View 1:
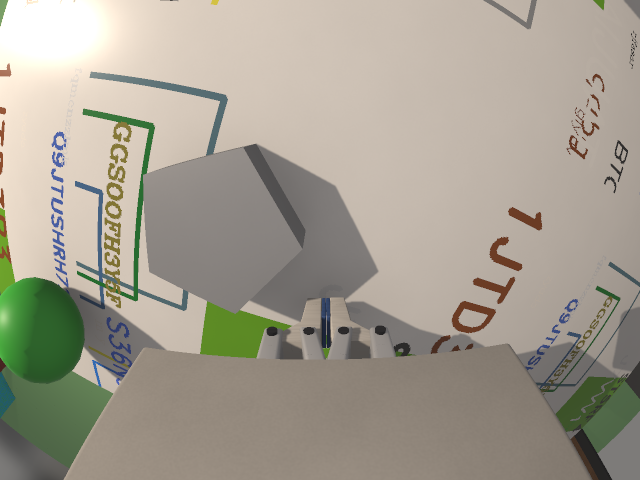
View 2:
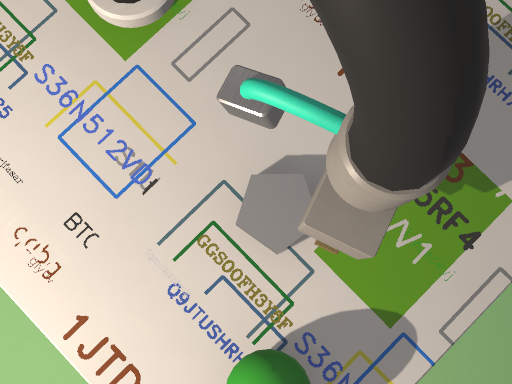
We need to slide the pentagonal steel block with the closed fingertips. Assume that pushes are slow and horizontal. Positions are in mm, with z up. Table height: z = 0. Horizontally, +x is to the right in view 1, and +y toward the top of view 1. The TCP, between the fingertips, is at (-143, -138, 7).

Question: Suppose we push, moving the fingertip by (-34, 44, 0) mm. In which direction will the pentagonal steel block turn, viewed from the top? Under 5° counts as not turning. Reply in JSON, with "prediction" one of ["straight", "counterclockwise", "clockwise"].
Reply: {"prediction": "counterclockwise"}

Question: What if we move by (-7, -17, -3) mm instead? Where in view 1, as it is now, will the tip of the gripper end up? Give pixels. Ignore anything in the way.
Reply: (313, 335)

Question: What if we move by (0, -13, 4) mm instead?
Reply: (325, 338)
